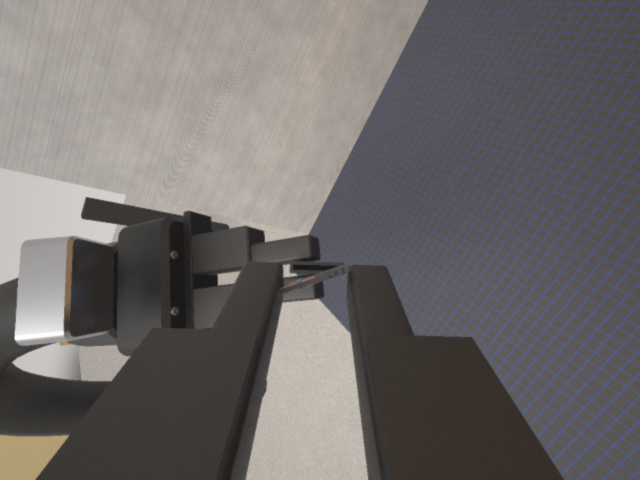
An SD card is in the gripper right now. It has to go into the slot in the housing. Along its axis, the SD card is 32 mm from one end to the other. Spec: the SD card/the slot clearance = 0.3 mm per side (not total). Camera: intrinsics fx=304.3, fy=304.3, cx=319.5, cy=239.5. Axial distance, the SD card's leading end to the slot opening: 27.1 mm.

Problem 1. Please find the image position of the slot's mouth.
(316, 267)

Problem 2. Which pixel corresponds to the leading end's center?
(316, 276)

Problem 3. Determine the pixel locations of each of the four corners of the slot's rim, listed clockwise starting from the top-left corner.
(293, 264), (340, 265), (340, 271), (292, 269)

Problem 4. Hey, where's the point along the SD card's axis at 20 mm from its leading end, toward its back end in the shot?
(315, 278)

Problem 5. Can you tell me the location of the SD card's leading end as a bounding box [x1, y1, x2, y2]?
[289, 265, 343, 287]

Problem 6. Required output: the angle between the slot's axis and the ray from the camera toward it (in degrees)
2°

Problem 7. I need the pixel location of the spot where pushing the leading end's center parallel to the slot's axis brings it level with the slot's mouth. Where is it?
(316, 276)

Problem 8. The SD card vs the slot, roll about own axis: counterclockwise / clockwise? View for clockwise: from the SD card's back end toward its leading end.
counterclockwise

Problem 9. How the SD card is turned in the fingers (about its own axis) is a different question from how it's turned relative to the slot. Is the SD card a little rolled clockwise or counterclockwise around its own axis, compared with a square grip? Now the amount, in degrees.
counterclockwise, 20°

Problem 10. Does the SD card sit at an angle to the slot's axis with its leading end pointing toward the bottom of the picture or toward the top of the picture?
up

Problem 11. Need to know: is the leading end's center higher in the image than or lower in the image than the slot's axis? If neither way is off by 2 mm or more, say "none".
lower
